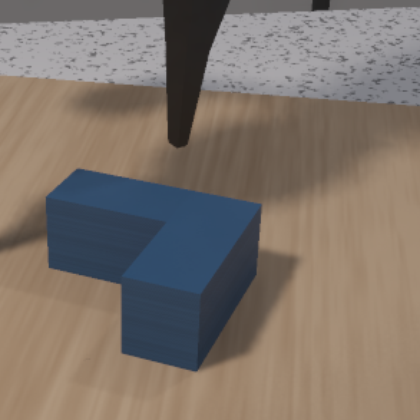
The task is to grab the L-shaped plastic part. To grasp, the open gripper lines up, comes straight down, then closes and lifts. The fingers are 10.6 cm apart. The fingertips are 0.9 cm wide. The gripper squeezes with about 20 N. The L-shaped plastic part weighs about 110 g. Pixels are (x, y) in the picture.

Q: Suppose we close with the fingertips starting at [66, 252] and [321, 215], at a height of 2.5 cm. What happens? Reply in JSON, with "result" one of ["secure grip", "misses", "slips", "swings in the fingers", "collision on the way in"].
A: {"result": "secure grip"}
